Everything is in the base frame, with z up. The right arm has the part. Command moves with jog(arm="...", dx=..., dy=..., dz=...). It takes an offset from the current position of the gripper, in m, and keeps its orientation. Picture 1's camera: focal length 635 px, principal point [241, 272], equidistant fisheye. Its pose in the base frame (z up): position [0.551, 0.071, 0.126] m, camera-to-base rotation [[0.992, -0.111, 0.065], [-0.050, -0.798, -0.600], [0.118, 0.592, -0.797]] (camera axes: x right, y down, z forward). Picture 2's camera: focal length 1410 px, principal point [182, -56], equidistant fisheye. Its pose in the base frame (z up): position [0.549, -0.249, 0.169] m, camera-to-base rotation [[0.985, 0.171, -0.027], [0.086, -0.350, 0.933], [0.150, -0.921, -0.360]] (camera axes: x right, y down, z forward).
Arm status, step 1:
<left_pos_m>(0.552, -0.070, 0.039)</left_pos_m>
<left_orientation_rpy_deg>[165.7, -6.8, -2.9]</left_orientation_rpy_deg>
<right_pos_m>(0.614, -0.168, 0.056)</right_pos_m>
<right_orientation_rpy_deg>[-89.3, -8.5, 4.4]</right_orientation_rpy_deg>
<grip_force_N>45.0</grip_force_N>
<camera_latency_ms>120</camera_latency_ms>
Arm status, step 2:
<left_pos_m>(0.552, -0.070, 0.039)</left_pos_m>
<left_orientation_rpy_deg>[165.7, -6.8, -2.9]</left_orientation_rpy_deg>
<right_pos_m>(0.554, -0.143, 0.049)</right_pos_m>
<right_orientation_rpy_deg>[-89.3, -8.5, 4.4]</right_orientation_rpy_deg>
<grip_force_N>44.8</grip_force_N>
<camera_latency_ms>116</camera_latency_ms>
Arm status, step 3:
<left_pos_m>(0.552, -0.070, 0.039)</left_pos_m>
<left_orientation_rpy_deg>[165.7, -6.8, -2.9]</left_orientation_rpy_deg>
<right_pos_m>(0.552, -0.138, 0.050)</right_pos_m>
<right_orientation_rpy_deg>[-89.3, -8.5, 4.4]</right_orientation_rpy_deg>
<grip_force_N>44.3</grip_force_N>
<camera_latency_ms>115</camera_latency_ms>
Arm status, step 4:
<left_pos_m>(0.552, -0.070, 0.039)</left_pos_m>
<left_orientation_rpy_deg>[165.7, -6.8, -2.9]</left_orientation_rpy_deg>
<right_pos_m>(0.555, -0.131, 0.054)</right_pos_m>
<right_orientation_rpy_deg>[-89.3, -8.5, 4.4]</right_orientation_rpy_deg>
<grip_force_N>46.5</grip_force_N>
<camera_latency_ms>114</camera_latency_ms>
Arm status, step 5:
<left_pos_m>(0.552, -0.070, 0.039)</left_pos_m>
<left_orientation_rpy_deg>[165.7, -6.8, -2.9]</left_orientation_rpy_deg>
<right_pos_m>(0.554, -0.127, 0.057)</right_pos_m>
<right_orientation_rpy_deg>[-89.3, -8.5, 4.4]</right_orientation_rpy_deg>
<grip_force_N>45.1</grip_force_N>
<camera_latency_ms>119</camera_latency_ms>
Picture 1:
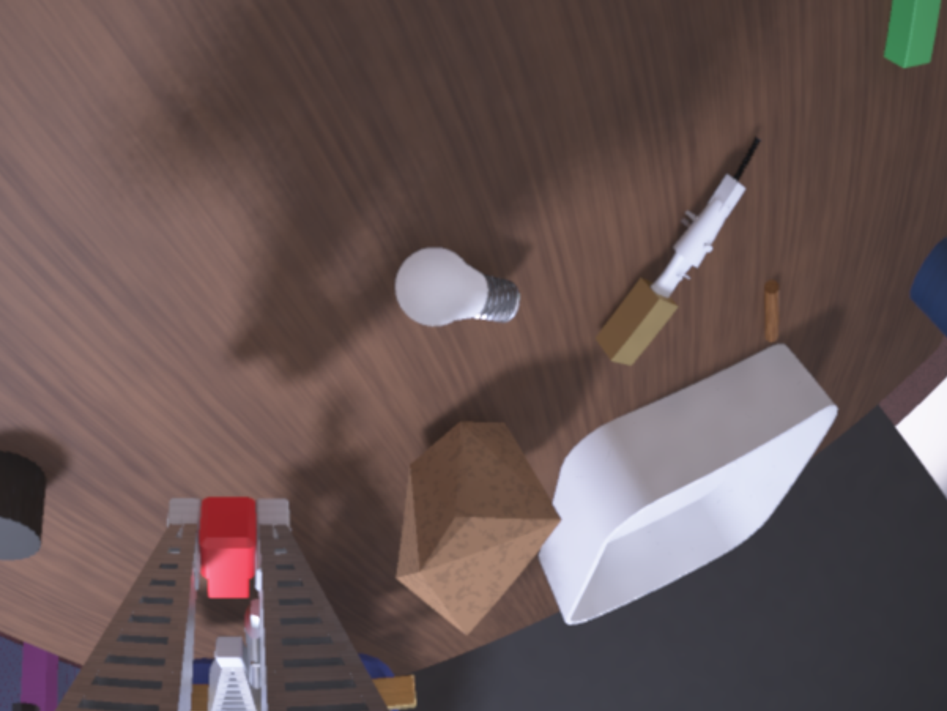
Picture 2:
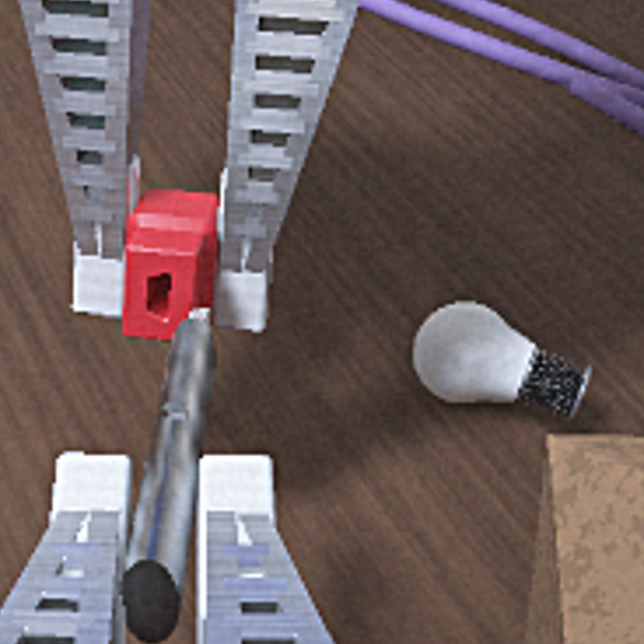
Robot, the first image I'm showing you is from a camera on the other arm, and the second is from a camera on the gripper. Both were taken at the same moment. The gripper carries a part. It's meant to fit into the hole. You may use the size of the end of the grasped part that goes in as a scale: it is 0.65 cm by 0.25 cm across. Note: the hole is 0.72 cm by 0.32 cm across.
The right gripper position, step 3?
(0.552, -0.138, 0.050)
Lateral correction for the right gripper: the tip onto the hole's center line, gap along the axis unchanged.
jog(arm="right", dx=-0.007, dy=0.000, dz=-0.002)
